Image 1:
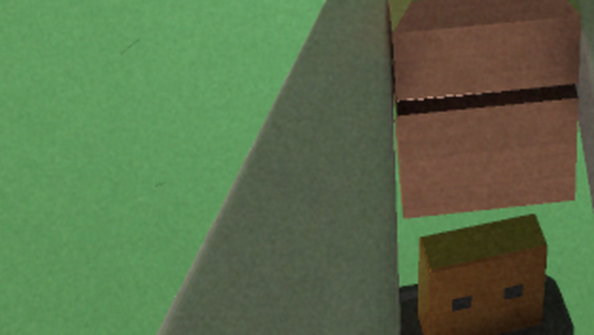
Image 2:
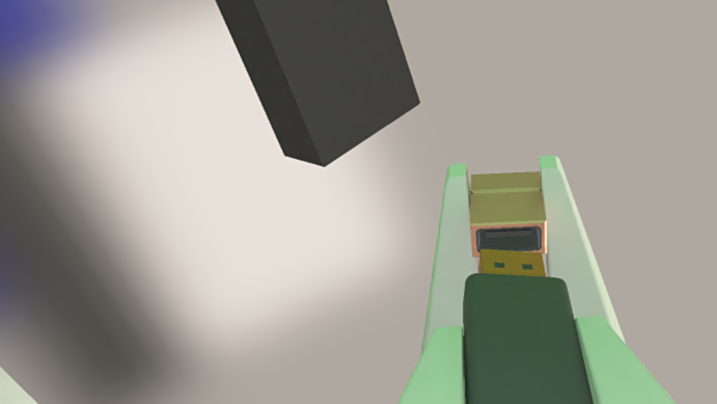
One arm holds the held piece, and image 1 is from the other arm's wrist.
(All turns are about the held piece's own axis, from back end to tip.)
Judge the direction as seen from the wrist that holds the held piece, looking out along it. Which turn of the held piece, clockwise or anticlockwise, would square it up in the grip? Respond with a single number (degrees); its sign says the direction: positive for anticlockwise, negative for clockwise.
9

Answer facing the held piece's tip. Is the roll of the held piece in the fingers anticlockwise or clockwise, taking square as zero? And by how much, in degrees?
Anticlockwise, 9°

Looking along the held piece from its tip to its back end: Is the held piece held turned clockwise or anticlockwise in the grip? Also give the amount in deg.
Anticlockwise, 9°
